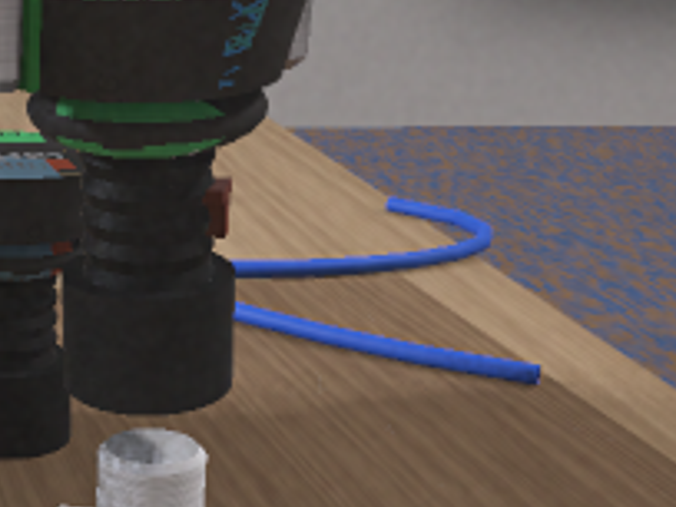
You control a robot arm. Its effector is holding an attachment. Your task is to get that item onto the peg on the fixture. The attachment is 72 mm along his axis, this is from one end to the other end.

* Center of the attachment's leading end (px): (148, 382)
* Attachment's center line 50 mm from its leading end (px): (147, 110)
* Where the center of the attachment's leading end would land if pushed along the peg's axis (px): (145, 443)
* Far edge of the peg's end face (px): (153, 428)
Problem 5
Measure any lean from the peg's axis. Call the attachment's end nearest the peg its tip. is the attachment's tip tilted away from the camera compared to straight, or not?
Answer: yes
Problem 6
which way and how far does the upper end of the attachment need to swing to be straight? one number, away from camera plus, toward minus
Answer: +3°
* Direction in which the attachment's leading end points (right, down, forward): [0.02, 0.88, 0.48]
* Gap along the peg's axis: 0.0123 m
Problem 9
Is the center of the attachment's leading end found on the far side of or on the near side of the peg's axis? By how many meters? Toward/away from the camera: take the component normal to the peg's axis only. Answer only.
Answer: Far side, 0.0013 m
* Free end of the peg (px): (152, 446)
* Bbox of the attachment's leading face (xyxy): [65, 350, 232, 416]
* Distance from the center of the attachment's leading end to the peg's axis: 0.0019 m
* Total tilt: 4°
